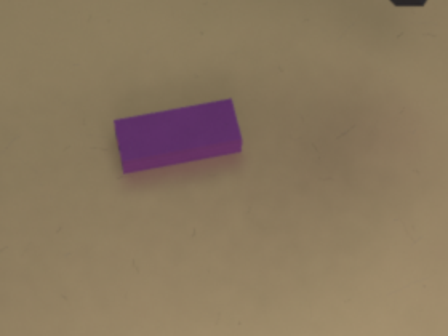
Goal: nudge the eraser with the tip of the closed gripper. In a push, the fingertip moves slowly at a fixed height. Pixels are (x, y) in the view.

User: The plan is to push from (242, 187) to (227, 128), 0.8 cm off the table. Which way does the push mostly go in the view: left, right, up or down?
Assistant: up

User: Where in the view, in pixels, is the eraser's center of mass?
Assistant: (177, 136)

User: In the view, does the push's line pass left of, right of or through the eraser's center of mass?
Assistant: Right of it

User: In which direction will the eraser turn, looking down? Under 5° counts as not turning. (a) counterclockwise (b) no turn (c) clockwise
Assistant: a
